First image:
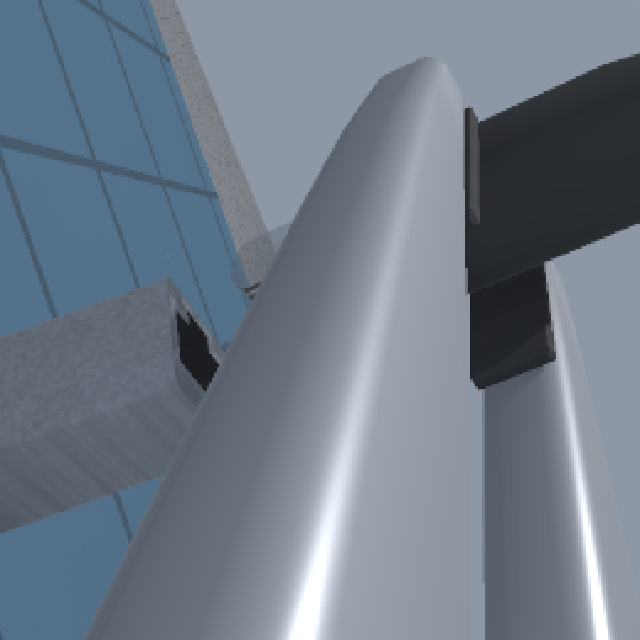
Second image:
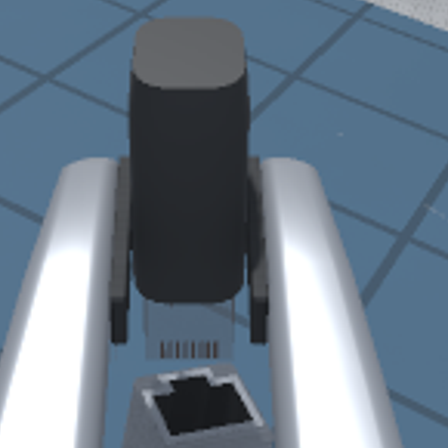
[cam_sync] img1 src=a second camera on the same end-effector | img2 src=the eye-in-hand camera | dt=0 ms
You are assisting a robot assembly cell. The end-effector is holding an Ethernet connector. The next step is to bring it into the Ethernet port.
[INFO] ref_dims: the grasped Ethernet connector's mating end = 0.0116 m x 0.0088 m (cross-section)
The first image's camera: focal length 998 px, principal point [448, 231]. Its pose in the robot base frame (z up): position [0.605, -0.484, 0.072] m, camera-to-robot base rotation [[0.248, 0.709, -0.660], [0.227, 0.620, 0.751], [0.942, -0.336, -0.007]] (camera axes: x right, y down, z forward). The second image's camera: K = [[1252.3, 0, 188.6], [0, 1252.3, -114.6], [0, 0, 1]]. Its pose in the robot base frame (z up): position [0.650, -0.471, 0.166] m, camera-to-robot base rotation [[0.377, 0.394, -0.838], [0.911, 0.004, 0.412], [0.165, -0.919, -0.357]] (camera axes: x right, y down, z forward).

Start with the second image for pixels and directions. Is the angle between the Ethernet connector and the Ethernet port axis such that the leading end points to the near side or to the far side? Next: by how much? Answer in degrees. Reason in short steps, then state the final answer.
Leading end at [189, 340]
30 mm back along its center line: [189, 177]
If it were straight, that would be at [228, 152]
The difference has a component of 27.5 px to the near side
At about 4.51 px/mm, that's 27.5 / 4.51 = 6.1 mm
Its rear end leans asin(6.1 / 30) = 12° that way, so its leading end points to the far side
So: Far side, 12°
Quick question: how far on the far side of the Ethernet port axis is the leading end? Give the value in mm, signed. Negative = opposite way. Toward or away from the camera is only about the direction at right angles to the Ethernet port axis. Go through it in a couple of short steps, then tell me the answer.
The second image: leading end at [189, 340], Ethernet port at [202, 408]
The first image: leading end at [263, 300], Ethernet port at [201, 364]
Let g be the gap along the axis, d the offset away from the second image's camera, and s the offset to the right in the second image
s ≈ -3.7 mm
In the second image it looks 7.8 mm out along the axis: 0.73 g + 0.68 d + 0.01 s = 7.8
In the first image it looks 8.4 mm out along the axis: 0.96 g + 0.26 d + 0.09 s = 8.4
Solving: g = 8.4 mm, d = 2.5 mm
So: 2.5
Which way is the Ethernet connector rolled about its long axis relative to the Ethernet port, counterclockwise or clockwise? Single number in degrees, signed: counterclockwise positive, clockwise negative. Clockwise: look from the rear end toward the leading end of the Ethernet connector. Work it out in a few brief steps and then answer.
Across its leading end, its midline runs from [145, 340] to [232, 340]
Matched to the Ethernet port, that would run from [148, 353] to [228, 327]
So it's rolled about 22° clockwise
So: -22
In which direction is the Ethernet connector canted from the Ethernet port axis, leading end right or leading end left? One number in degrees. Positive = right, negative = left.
8
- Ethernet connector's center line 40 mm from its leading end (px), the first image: [601, 151]
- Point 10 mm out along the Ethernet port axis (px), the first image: [288, 333]
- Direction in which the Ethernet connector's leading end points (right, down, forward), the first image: [-0.89, 0.39, 0.24]
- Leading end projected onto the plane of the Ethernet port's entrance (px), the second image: [178, 388]
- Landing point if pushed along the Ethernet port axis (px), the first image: [191, 326]
